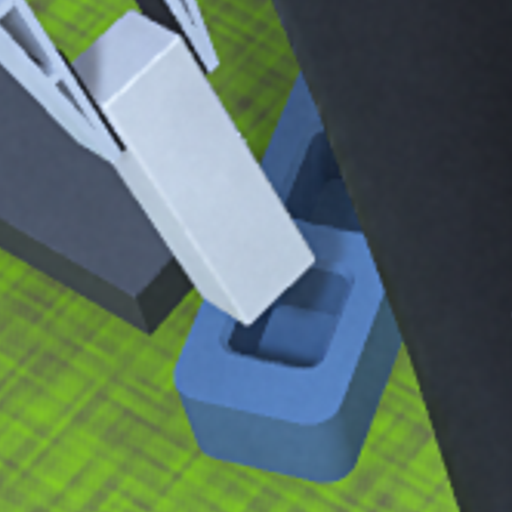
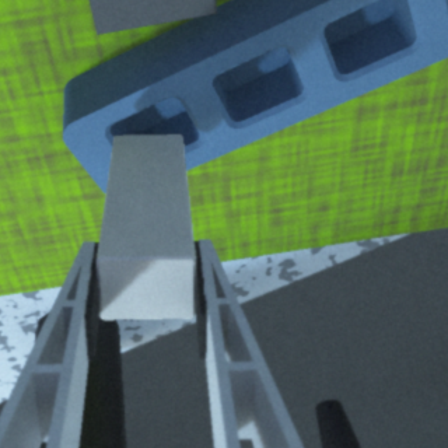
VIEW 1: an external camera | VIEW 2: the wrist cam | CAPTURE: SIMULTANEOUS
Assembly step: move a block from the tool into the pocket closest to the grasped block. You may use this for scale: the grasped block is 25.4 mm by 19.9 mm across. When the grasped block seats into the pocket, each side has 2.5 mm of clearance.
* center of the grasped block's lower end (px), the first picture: [259, 278]
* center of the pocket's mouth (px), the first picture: [287, 308]
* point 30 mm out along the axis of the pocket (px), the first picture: [268, 243]
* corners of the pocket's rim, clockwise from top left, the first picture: [261, 252], [350, 272], [313, 366], [223, 346]
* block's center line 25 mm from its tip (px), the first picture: [218, 215]
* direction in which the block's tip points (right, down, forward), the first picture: [0.25, 0.53, 0.81]
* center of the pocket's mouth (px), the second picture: [155, 136]
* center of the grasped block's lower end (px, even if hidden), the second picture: [148, 159]
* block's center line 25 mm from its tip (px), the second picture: [148, 190]
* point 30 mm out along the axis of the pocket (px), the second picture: [163, 187]
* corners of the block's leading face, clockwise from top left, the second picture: [115, 136], [181, 135], [181, 180], [117, 181]
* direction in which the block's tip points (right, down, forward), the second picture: [0.00, -0.43, 0.90]
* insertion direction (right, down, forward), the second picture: [-0.09, -0.66, 0.75]
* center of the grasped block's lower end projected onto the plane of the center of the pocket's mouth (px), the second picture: [145, 132]
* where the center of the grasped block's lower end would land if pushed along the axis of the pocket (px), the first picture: [269, 313]

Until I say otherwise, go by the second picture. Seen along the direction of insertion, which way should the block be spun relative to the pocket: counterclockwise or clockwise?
It should be spun counterclockwise.

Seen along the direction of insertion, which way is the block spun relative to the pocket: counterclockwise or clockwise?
It's spun clockwise.

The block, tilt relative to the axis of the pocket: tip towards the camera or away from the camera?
away

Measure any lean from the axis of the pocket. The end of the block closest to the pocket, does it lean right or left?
It leans right.

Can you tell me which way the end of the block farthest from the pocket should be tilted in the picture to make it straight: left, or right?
Right

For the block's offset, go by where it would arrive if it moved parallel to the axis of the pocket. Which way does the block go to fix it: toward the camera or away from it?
Away from the camera, 3 mm.

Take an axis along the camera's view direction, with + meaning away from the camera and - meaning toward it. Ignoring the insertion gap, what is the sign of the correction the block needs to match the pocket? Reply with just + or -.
+

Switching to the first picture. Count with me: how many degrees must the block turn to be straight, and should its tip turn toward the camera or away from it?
11 degrees, away from the camera.

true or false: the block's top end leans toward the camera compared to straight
false
